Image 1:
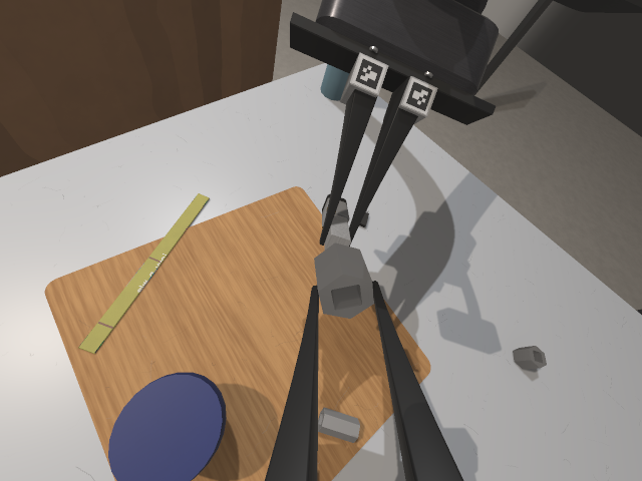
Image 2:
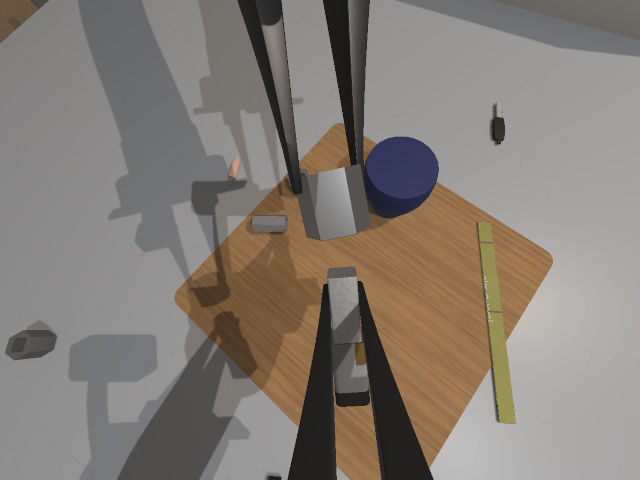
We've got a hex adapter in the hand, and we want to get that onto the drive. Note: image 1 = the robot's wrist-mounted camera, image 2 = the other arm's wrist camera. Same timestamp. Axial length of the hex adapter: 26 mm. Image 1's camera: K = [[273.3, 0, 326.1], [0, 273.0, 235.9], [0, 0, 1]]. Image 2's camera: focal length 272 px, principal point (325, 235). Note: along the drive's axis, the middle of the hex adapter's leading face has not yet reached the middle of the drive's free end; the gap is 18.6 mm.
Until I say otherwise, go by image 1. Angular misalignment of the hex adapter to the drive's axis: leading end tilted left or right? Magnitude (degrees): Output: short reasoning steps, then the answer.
Leading end at (338, 264)
20 mm back along its center line: (345, 289)
If it were straight, that would be at (340, 288)
The difference has a component of 4.2 px right
At about 2.14 px/mm, that's 4.2 / 2.14 = 2.0 mm
Its tail end leans asin(2.0 / 20) = 6° that way, so its leading end points left
Answer: Left, 6°
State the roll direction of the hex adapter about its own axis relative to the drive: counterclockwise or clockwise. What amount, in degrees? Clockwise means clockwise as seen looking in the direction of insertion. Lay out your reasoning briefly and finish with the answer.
Across its leading end, its midline runs from (316, 268) to (361, 259)
Matched to the drive, that would run from (317, 258) to (359, 269)
So it's rolled about 30° counterclockwise
Answer: Counterclockwise, 30°
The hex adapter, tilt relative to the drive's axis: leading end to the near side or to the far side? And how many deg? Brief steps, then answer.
If it were straight, the hex adapter would be seen about 34° from end-on
It's seen about 38° from end-on
Its tail end leans 38 - 34 = 4° to the far side, so its leading end points to the near side
Answer: Near side, 4°
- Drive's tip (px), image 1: (337, 246)
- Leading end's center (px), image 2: (338, 231)
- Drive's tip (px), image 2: (341, 272)
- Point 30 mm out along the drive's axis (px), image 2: (335, 204)
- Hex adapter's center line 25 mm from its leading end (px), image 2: (326, 172)
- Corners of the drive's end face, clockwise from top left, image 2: (327, 268), (354, 266), (357, 276), (327, 278)
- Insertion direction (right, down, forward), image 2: [0.10, 0.97, 0.23]
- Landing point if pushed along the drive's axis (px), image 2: (342, 272)
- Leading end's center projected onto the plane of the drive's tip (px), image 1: (337, 246)
